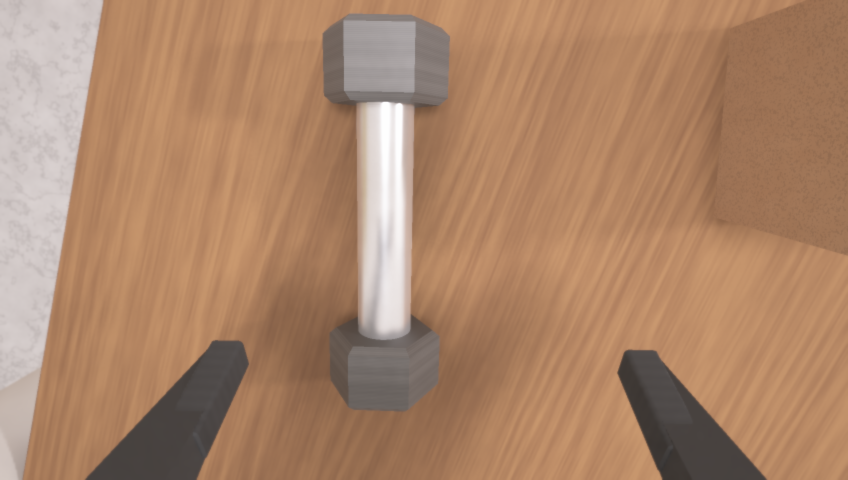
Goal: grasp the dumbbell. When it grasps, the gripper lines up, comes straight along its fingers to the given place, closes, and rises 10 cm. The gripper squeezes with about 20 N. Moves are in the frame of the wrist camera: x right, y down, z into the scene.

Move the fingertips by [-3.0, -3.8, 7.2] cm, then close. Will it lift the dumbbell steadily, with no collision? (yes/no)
no

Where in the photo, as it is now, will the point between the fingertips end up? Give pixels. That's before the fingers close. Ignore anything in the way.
[357, 220]
